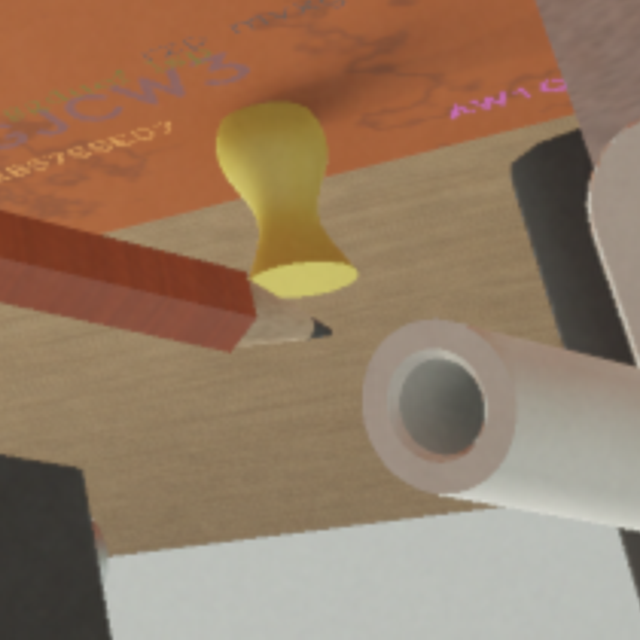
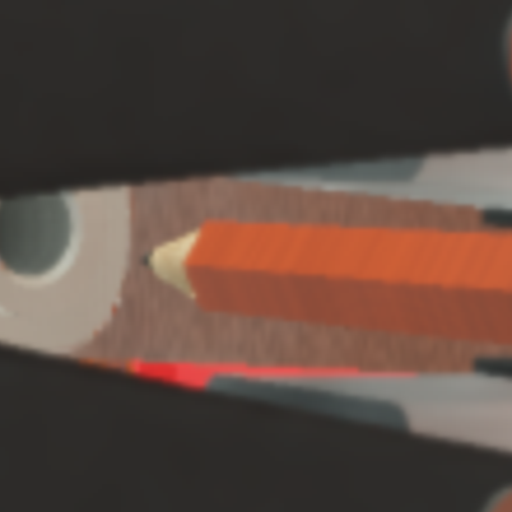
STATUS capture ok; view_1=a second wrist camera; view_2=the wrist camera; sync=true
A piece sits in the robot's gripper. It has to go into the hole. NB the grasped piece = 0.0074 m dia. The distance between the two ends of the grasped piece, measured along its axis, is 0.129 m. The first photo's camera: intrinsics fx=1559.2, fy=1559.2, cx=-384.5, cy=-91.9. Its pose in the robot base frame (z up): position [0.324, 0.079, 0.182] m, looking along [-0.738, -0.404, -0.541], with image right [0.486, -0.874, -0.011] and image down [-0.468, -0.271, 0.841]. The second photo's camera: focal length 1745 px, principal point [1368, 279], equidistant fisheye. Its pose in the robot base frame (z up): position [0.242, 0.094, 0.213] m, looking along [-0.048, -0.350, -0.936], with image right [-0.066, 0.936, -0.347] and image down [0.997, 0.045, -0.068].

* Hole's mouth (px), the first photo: [435, 405]
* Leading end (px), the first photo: [328, 332]
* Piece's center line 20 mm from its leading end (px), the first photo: [150, 290]
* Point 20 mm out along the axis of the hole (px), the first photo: [271, 369]
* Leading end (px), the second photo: [144, 260]
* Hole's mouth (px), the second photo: [35, 229]
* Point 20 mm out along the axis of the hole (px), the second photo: [143, 235]
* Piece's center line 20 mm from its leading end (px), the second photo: [276, 271]
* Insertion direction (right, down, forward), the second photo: [-0.94, -0.05, 0.35]
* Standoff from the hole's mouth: 14.2 mm
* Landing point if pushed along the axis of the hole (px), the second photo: [68, 253]
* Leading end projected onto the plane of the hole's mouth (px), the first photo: [442, 358]

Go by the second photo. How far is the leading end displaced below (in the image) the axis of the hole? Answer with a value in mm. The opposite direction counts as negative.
1.8

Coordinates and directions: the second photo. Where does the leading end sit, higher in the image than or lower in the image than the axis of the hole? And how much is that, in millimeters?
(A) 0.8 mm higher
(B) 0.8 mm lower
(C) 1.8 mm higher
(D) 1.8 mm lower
D

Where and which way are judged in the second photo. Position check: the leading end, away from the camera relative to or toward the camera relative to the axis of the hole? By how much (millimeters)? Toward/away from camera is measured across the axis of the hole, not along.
Away, 3.5 mm

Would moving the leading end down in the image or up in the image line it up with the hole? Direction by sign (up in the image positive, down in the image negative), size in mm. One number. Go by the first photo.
-4.0

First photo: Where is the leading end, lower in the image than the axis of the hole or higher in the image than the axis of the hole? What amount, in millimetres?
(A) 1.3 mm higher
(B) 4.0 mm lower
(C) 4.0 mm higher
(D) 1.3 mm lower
C
